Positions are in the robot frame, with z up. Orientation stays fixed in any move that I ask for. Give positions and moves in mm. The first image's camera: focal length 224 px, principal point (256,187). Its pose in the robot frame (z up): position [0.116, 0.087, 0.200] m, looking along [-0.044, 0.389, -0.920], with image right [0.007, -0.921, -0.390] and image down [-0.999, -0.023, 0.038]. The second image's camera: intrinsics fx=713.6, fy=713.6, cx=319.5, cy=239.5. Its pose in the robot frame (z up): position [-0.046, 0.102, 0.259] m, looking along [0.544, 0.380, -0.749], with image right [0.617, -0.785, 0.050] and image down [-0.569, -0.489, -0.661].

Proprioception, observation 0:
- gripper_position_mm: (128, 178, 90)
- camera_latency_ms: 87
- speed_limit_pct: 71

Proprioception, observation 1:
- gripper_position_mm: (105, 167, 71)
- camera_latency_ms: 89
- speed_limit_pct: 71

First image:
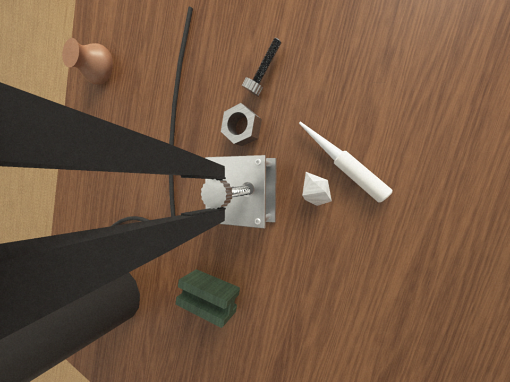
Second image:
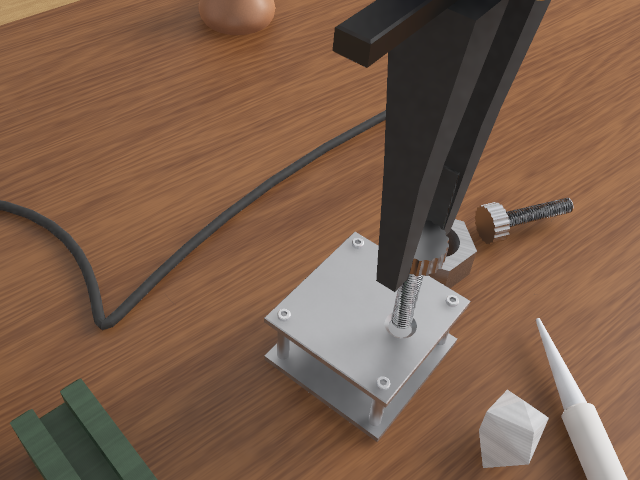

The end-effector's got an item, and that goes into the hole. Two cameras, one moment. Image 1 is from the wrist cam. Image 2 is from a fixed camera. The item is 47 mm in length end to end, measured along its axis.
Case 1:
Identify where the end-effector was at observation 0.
(128, 178, 90)

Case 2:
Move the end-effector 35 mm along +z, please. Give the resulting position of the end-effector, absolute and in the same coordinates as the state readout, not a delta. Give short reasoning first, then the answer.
Now at (105, 167, 71)
Move by (0, 0, 35)
x: 105 + 0 = 105
y: 167 + 0 = 167
z: 71 + 35 = 106
=> (105, 167, 106)
